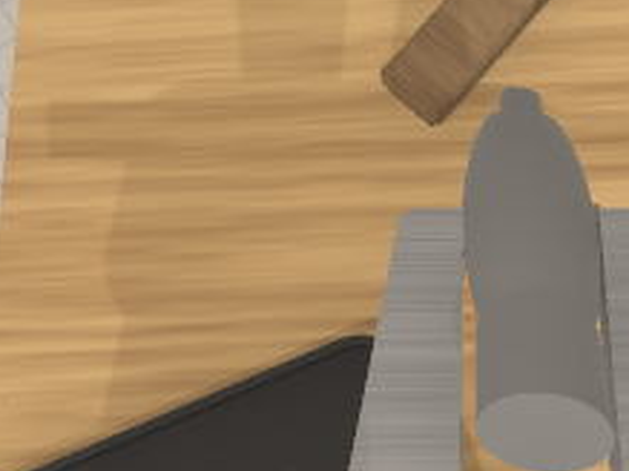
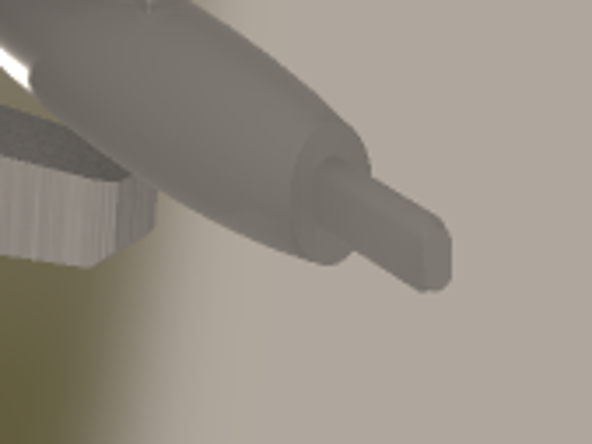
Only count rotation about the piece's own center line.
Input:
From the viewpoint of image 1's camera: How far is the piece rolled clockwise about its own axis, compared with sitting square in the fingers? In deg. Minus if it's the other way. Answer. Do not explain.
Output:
10
